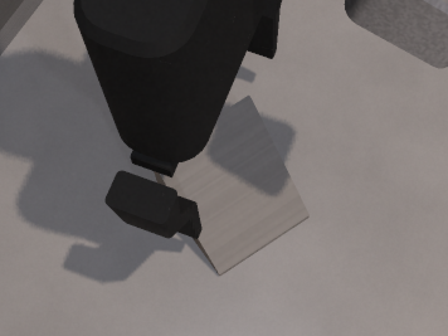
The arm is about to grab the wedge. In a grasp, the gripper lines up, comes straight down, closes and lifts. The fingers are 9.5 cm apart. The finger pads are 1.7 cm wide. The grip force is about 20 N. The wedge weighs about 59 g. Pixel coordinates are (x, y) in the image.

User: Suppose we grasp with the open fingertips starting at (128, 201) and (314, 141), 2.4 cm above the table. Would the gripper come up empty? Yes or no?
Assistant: No
